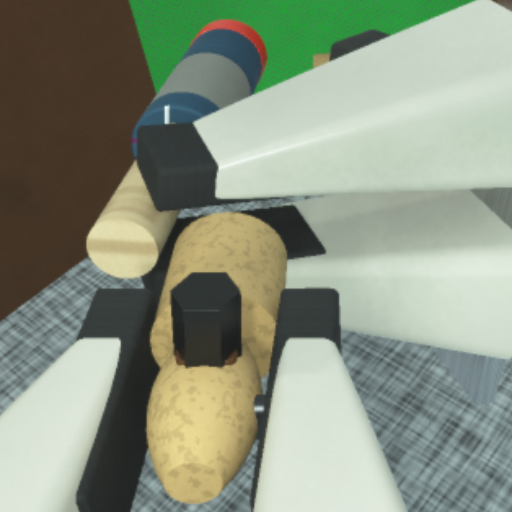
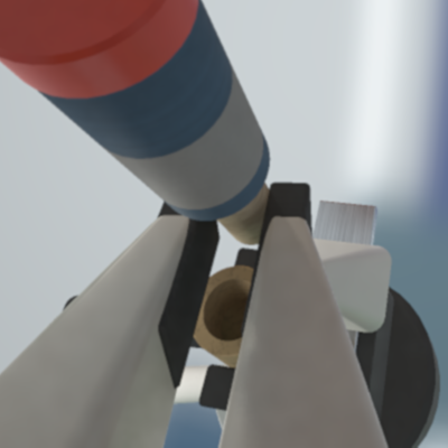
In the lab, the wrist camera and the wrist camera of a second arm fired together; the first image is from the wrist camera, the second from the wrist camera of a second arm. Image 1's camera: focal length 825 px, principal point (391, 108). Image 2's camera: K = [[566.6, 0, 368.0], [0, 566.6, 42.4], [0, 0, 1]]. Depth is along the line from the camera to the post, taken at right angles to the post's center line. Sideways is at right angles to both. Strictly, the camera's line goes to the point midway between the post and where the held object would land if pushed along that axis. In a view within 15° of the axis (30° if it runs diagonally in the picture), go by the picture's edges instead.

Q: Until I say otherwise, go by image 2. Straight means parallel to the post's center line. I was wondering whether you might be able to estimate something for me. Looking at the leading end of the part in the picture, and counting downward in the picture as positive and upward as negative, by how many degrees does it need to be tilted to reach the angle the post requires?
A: +6°

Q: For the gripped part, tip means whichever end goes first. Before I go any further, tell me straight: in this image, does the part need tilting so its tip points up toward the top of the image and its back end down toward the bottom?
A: No

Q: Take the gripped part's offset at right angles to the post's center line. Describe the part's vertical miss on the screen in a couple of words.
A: Too far down

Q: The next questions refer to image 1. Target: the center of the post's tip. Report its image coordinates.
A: (122, 249)

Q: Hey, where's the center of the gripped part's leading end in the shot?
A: (230, 258)

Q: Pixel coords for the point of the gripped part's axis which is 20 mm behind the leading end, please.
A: (216, 344)

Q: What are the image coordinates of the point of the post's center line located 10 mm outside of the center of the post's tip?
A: (101, 286)

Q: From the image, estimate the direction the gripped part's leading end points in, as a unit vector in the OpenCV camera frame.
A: [-0.07, -0.44, 0.89]

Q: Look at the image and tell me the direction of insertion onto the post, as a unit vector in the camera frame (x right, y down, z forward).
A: [0.02, -0.42, 0.91]

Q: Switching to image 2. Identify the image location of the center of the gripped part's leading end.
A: (232, 308)

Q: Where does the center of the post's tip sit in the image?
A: (254, 218)

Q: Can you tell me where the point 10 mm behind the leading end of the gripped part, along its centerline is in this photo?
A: (241, 319)

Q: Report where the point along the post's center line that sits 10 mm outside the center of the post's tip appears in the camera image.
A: (262, 228)

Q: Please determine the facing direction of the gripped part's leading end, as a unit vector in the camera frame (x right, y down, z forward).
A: [-0.03, -0.61, -0.80]

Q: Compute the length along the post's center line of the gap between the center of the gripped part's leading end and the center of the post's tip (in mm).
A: 3

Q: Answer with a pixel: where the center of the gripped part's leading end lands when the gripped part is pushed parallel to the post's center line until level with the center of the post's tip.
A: (228, 307)

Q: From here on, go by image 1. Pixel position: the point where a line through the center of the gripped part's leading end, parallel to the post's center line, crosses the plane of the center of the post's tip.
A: (234, 247)

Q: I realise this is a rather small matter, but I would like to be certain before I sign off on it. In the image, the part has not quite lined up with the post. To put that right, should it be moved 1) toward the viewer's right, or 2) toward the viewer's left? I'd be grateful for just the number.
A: 2

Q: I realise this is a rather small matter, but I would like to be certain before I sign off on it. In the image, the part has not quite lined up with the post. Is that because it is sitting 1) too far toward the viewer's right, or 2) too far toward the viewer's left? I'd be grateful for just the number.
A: 1
